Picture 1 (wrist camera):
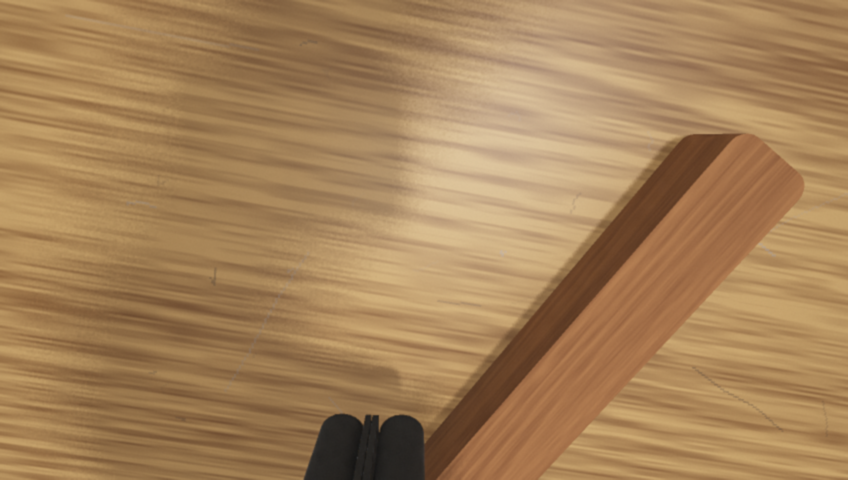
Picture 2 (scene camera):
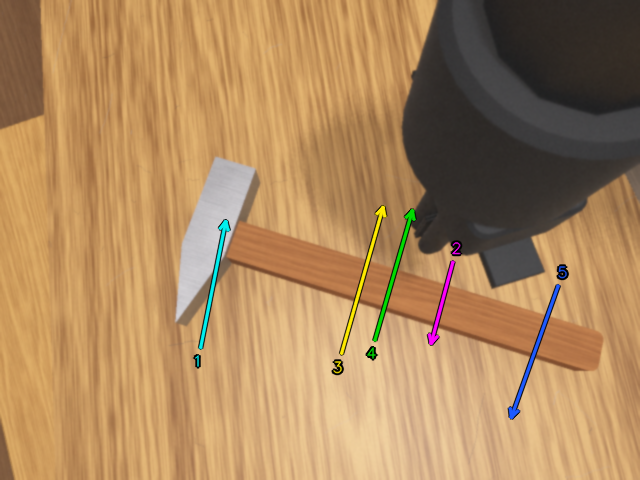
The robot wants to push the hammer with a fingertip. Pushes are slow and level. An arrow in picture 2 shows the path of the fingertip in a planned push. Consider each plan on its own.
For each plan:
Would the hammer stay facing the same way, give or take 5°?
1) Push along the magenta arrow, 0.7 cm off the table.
No
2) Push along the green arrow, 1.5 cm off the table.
No
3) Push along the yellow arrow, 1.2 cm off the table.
No
